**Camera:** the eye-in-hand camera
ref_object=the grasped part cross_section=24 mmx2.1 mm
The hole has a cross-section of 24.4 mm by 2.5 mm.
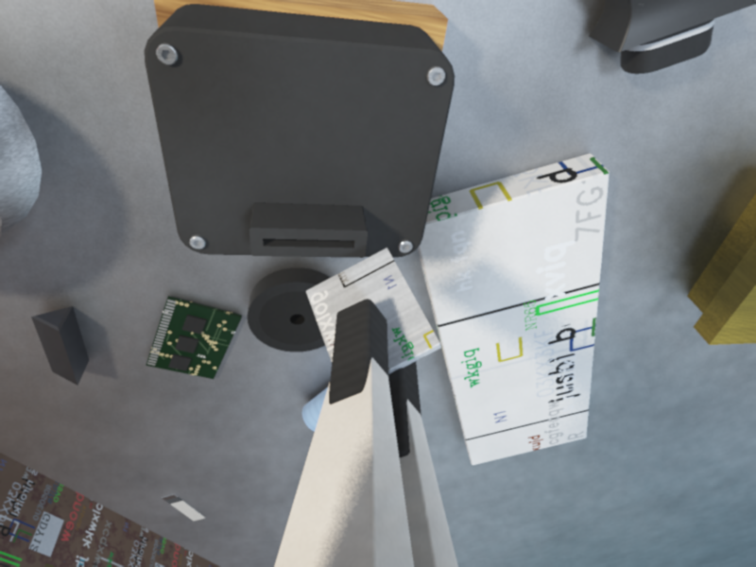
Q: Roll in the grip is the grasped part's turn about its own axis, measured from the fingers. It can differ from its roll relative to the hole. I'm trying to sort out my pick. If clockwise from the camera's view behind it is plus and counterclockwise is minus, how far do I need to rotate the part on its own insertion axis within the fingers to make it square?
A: -6.5°
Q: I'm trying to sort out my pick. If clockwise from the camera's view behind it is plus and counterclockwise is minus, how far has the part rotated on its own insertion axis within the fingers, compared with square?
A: 6.5°
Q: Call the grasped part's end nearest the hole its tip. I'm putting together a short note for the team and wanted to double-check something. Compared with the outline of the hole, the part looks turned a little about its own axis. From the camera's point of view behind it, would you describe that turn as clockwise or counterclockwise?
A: Counterclockwise
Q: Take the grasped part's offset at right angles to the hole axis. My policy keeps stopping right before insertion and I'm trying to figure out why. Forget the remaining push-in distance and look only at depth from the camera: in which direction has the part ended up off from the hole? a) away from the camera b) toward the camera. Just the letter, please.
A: a
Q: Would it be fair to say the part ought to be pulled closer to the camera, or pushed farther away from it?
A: pulled
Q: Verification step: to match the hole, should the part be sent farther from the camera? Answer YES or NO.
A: NO
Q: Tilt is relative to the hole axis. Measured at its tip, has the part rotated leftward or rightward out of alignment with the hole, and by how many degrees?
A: Leftward, 14.0°
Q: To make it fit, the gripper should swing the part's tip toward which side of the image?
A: Right
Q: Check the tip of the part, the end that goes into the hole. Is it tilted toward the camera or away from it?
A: Toward the camera
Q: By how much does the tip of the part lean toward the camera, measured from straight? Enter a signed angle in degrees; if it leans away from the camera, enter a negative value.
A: 7.8°
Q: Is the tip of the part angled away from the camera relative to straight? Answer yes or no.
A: no
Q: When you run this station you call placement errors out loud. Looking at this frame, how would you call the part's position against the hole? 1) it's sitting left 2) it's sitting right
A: 2
